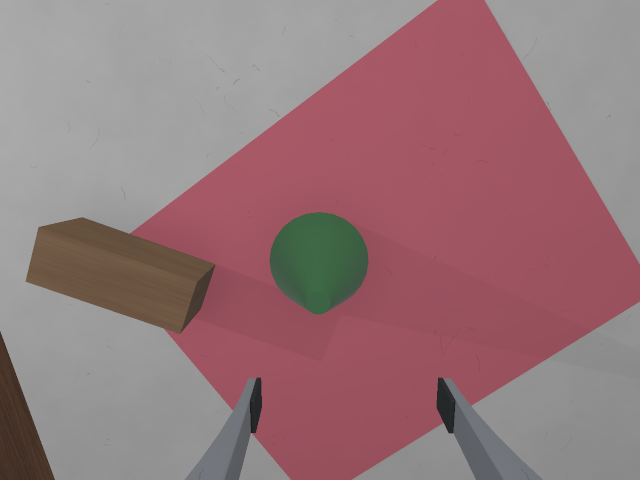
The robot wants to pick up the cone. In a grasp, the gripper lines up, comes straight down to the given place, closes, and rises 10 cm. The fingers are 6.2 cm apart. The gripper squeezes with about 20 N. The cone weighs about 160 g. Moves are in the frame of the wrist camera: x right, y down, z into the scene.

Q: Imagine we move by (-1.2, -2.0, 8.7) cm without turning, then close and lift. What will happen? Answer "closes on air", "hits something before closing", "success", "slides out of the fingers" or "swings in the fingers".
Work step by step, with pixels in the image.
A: Open fingertips: (263, 299) and (372, 299)
Their height above the table: 8.3 cm
Way in: clear.
The fingers overlap it by 1.1 cm from their tips.
Width at the pads: 2.0 cm
Once gripped, the pads press on it about 20° from head-on.
Weight: about 160 g
Center of mass: (318, 270), 0.2 cm horizontally from the middle of where it's gripped
The pads can hold that.
Answer: success

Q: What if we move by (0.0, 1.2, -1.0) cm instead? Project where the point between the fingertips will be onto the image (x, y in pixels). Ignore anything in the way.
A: (351, 438)

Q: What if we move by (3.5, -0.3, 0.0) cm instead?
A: (447, 384)

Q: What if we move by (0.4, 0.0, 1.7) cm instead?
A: (355, 375)

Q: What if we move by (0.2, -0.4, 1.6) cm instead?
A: (351, 366)

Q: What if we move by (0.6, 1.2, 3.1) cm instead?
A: (356, 392)

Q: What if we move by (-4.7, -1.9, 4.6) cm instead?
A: (241, 315)

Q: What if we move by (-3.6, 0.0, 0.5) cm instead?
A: (251, 386)

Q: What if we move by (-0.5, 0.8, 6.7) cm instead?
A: (331, 359)
